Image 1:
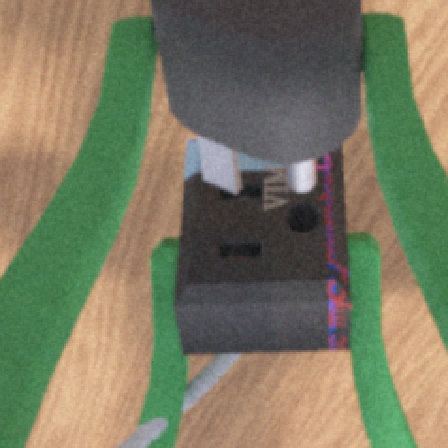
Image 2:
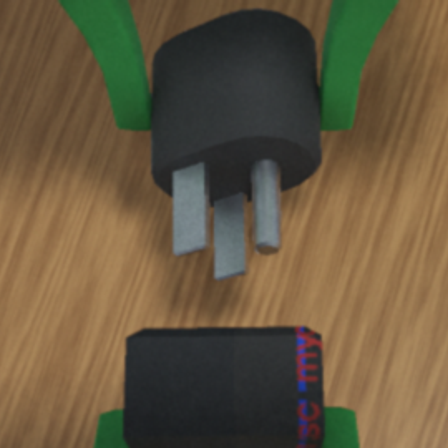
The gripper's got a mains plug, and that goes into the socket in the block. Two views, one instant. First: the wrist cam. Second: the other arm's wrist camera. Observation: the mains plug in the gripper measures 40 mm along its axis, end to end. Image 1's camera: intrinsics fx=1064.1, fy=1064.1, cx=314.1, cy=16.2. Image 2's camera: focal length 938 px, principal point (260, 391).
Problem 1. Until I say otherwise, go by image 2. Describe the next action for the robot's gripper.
Turn the mains plug 30 deg counterclockwise, as seen from its rear end. Move the mains plug 0.8 mm left and 2.7 mm away from the camera. Then push it straight in.
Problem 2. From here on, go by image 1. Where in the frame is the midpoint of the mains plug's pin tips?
(270, 169)
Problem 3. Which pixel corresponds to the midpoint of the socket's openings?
(269, 218)
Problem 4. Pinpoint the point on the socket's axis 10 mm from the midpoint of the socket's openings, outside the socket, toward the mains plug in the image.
(266, 181)
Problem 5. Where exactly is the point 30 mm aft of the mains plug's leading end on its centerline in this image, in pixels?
(258, 36)
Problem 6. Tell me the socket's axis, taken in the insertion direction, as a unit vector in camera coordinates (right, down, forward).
[0.01, 0.74, 0.67]
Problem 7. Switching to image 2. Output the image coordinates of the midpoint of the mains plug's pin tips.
(237, 258)
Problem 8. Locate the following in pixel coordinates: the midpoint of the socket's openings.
(234, 354)
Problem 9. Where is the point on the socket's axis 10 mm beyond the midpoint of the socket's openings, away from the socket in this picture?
(233, 299)
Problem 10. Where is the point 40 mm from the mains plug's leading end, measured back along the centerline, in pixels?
(233, 56)
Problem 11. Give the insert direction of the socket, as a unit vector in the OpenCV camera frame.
[0.01, 0.96, -0.29]
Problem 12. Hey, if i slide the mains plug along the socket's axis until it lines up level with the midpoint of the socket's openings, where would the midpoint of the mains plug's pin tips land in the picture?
(238, 349)
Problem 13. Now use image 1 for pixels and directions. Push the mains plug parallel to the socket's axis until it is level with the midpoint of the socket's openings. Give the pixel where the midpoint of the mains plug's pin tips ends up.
(273, 230)
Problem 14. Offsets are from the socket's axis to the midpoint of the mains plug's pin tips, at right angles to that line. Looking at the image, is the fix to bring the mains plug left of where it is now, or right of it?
The fix is to bring it left.
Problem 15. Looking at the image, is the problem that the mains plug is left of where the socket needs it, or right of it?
It's right of it.
